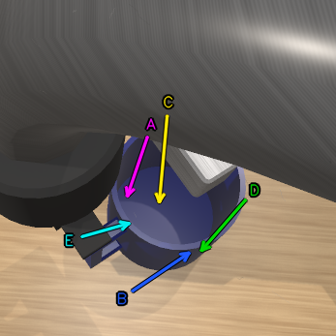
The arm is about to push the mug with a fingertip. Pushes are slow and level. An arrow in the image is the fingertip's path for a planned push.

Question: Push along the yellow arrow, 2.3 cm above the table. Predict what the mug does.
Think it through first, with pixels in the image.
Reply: The push goes from [167, 116] to [159, 201].
In the image, it goes mostly down.
The center of mass is at [160, 208]. Projected to the push's height, it's at [158, 214].
The push's line passes through the center of mass.
Pushing down, through the center of mass, slides it with almost no turn.
Answer: It slides along with almost no turn.
